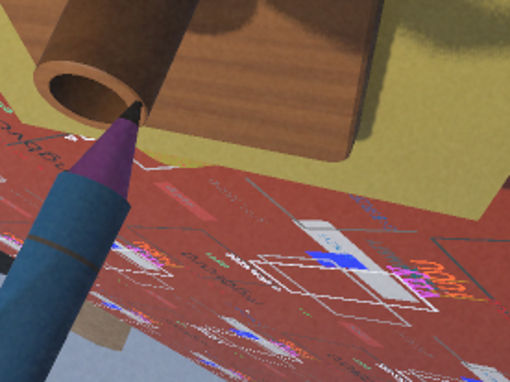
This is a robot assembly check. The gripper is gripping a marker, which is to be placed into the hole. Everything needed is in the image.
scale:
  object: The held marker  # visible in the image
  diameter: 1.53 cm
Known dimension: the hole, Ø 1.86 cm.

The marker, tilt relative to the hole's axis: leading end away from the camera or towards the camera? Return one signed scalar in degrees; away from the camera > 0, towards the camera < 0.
-5
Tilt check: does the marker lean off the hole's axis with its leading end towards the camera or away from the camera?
towards
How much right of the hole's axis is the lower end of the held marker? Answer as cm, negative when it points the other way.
+1.0
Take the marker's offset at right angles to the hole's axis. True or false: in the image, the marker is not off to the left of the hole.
True
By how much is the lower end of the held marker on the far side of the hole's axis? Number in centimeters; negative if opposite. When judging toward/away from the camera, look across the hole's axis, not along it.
-1.3
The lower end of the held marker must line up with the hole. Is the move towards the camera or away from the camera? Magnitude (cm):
away, 1.3 cm
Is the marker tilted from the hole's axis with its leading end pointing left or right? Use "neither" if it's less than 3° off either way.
neither
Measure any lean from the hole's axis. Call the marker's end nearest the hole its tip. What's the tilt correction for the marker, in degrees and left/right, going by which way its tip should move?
2° left
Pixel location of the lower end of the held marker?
[138, 102]
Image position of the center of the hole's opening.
[88, 99]
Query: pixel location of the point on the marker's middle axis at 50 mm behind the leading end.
[22, 333]
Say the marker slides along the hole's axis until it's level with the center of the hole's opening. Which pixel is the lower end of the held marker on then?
[143, 90]
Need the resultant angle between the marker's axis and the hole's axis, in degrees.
5°
